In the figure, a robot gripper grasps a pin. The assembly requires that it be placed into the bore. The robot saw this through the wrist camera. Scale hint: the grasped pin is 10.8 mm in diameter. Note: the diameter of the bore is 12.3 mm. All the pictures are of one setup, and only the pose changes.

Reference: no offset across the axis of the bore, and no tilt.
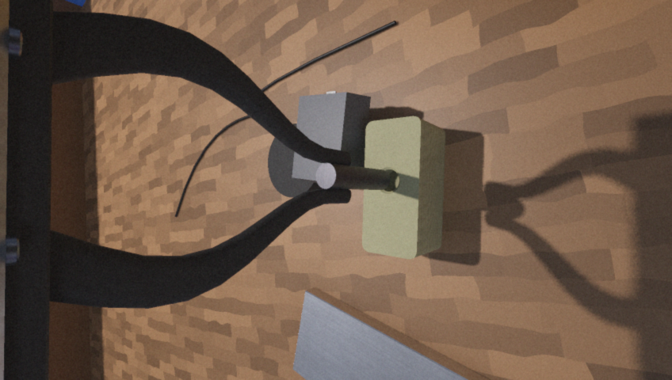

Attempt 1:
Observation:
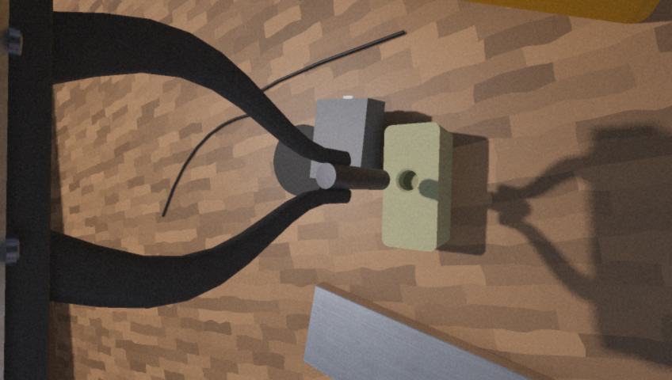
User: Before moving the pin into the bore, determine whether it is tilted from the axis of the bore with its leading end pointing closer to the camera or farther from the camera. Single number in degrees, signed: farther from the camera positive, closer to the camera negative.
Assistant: -7

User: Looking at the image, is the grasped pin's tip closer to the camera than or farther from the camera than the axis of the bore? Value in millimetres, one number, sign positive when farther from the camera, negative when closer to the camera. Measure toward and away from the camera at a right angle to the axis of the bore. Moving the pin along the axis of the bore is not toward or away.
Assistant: +4.8
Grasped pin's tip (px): (381, 179)
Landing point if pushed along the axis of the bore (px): (399, 180)

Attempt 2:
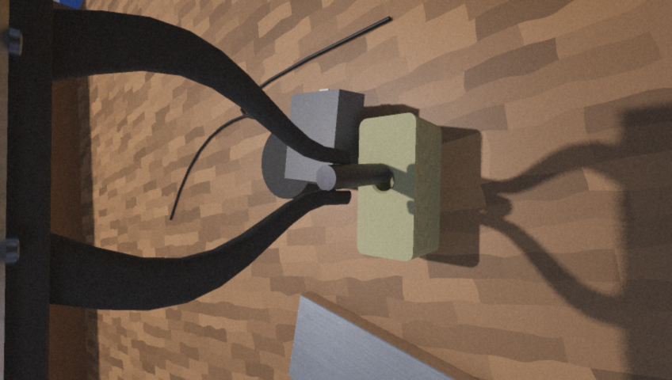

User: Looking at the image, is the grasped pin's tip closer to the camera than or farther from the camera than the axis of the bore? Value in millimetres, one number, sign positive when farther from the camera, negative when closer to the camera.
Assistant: +1.1
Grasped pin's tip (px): (380, 173)
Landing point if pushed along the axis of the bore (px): (381, 173)

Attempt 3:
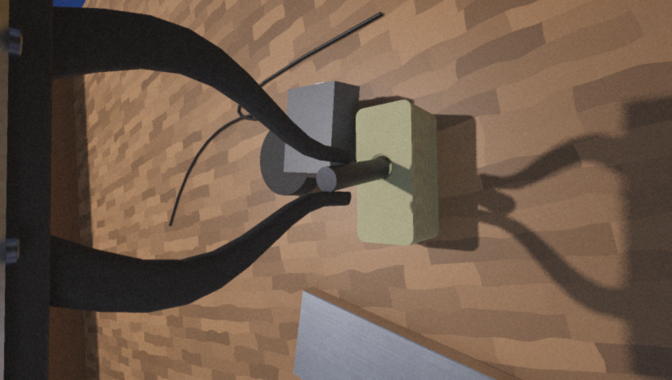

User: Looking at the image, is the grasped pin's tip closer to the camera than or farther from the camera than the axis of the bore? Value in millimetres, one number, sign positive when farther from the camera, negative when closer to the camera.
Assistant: -1.5
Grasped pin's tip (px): (380, 168)
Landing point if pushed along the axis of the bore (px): (382, 169)

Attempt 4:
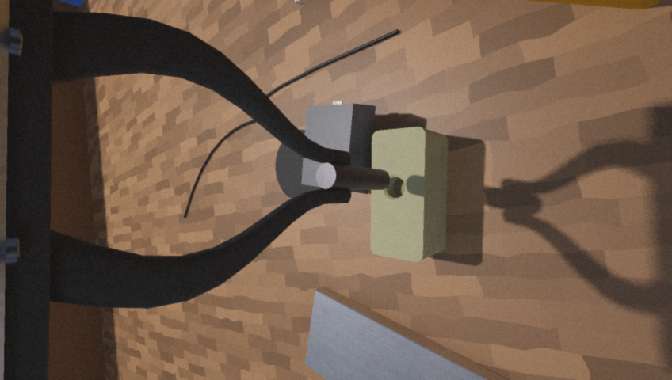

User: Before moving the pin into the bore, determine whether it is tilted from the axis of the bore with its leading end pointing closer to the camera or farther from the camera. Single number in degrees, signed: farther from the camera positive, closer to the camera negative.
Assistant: 0

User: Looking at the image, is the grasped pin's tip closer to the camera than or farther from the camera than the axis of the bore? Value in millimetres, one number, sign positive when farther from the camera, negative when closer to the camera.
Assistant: -1.7
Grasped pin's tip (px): (381, 179)
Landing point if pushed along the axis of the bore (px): (396, 179)

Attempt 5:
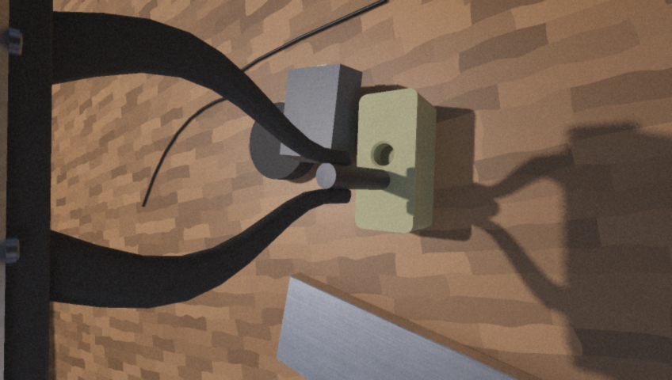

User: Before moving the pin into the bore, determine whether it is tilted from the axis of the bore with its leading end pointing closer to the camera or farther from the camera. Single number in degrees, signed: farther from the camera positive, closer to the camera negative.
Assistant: -6

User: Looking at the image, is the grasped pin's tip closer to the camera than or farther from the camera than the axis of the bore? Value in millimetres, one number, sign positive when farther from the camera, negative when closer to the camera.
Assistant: -3.2
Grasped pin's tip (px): (381, 179)
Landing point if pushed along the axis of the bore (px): (383, 180)

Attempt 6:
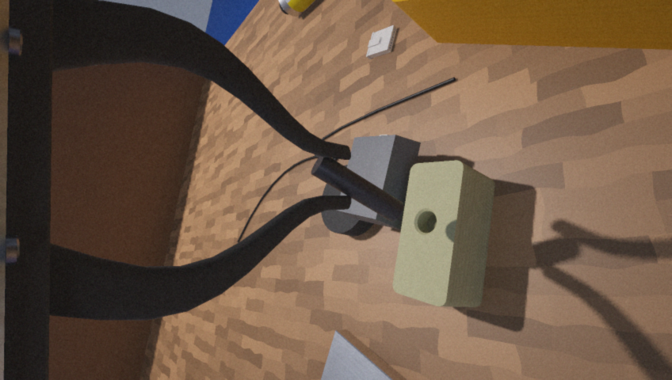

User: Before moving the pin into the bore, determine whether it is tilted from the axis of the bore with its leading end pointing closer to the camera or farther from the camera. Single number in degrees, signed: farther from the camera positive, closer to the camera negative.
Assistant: -20

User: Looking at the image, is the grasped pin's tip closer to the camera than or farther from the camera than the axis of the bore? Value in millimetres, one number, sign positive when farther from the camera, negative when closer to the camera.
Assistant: -2.0
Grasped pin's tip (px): (396, 211)
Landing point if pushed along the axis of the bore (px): (428, 221)

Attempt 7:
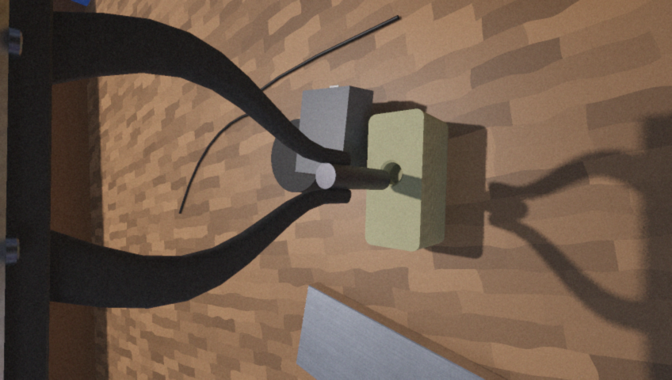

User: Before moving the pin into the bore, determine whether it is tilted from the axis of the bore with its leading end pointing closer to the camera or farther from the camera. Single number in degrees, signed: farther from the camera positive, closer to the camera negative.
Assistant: 0

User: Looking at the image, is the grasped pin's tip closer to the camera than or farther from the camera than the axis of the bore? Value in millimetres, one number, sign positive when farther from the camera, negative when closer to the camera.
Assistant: +0.2
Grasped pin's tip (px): (381, 179)
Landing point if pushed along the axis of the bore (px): (389, 180)
